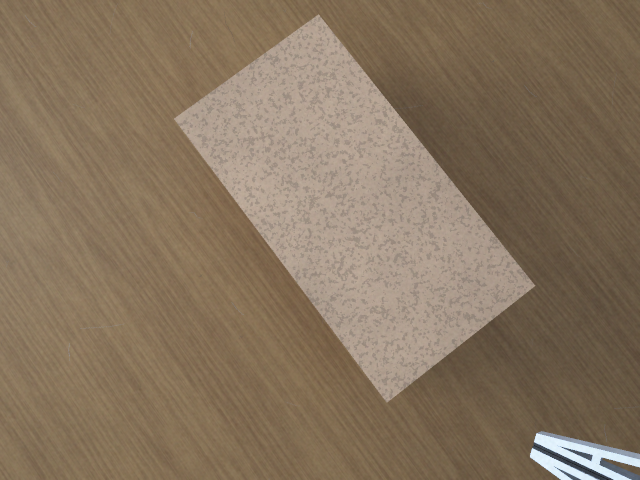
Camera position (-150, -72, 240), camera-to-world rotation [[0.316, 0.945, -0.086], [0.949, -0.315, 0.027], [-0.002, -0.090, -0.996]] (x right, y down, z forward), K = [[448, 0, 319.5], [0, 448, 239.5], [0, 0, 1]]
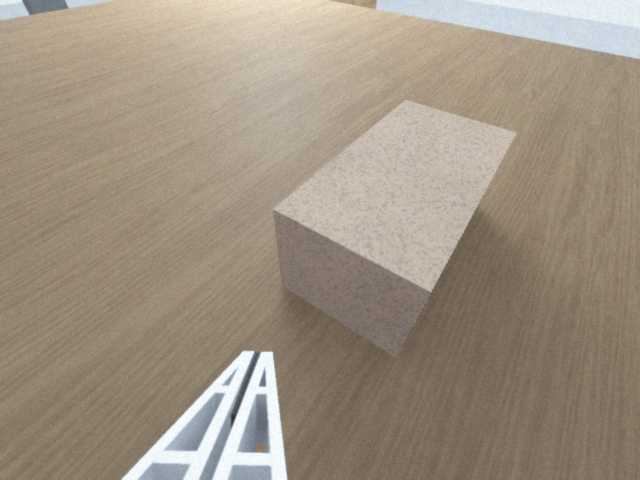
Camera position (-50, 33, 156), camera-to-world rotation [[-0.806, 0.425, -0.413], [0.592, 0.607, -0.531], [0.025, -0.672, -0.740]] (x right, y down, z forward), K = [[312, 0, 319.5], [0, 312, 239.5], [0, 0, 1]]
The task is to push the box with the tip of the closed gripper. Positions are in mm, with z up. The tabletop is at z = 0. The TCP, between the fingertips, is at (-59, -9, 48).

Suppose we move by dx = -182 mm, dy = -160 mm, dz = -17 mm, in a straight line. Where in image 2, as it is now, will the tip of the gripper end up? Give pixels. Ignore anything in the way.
(355, 105)

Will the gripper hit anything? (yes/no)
yes

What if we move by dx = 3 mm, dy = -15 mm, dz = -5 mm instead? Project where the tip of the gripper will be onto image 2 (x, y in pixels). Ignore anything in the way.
(233, 344)

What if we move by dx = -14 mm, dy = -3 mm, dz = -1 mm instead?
(288, 338)

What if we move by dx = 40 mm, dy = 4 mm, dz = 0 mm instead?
(137, 467)

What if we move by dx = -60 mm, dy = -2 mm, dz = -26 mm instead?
(372, 309)

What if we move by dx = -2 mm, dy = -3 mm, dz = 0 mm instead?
(259, 357)

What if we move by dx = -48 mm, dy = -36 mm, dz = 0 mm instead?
(311, 242)

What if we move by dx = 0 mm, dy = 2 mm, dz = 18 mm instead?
(253, 351)

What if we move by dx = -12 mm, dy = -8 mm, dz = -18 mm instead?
(280, 349)
